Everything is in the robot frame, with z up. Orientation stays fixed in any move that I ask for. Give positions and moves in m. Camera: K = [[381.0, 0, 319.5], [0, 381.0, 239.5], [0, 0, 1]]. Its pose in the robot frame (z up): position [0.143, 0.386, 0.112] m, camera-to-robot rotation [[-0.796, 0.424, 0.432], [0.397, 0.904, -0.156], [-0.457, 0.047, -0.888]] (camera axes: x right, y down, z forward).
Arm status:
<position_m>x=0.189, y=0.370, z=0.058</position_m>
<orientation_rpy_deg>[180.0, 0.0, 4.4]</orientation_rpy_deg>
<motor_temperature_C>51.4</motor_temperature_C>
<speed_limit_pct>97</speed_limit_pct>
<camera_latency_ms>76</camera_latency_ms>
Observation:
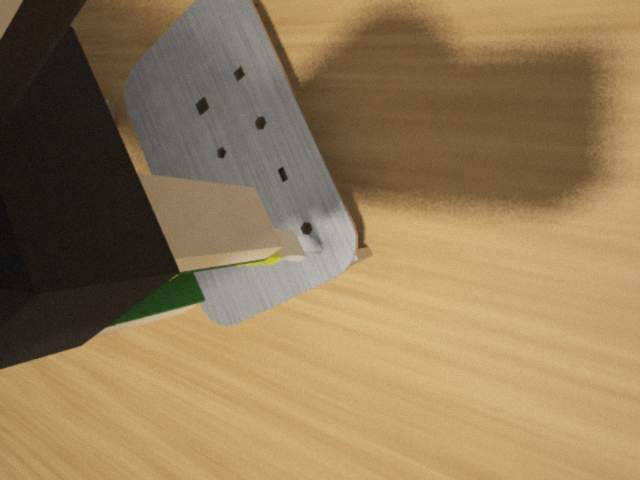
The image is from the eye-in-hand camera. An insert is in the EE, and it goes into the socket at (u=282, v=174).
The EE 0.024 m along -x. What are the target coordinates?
x=0.165, y=0.370, z=0.058
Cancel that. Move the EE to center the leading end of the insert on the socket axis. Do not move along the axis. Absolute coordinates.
x=0.190, y=0.346, z=0.058
